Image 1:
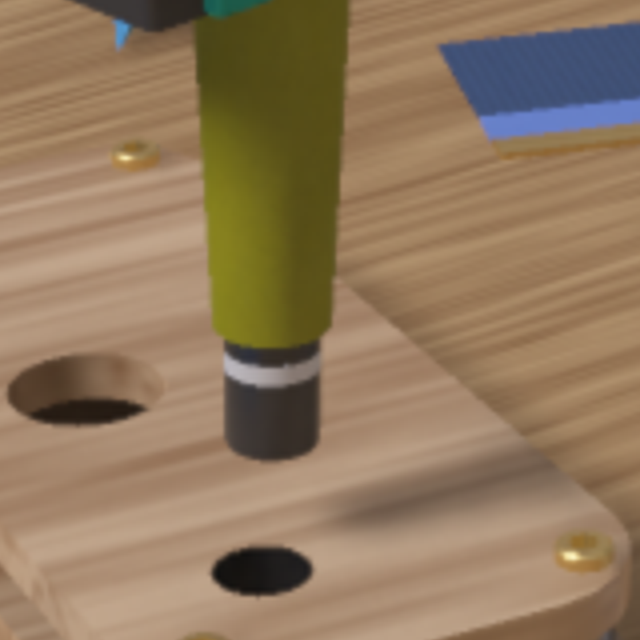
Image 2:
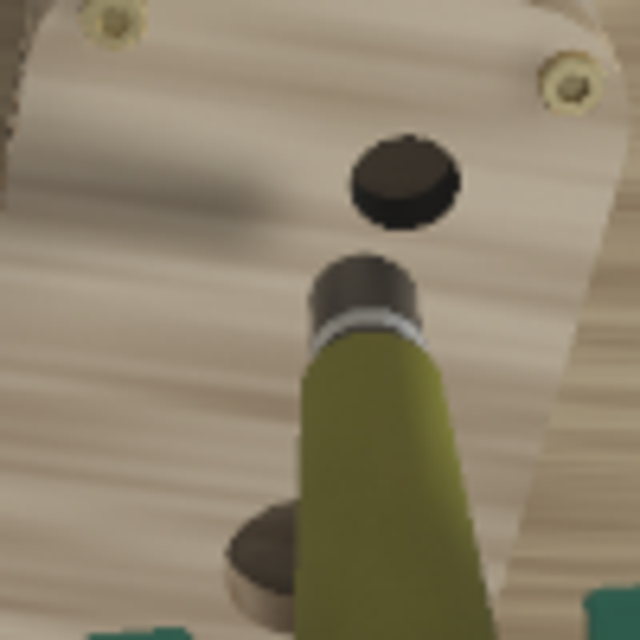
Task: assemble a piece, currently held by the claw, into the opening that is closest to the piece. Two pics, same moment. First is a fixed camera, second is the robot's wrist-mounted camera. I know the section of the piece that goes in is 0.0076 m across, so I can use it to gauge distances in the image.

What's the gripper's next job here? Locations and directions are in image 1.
Shift the piece 1.2 mm left and 5.0 mm toward the camera. Then push it straight in.

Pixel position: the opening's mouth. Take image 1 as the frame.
(262, 570)

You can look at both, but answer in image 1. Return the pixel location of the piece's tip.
(272, 440)

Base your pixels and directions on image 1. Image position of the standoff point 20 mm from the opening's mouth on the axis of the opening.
(254, 342)

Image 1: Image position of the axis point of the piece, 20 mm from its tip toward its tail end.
(271, 202)

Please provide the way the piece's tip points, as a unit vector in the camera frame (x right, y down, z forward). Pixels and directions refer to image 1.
[0.04, 0.82, 0.57]

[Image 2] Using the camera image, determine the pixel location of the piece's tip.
(362, 297)

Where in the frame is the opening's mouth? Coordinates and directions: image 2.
(405, 183)

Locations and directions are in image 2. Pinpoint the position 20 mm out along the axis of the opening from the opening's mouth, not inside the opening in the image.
(438, 355)

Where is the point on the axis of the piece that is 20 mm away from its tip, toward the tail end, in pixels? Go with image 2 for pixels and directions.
(381, 494)

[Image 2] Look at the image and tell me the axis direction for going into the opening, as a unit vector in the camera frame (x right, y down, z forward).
[-0.02, -0.38, 0.93]

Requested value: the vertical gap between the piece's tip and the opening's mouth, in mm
8.9

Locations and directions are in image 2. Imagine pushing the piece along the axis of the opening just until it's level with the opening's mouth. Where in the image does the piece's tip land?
(351, 224)

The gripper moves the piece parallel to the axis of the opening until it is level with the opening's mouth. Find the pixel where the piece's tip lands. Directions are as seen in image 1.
(275, 539)
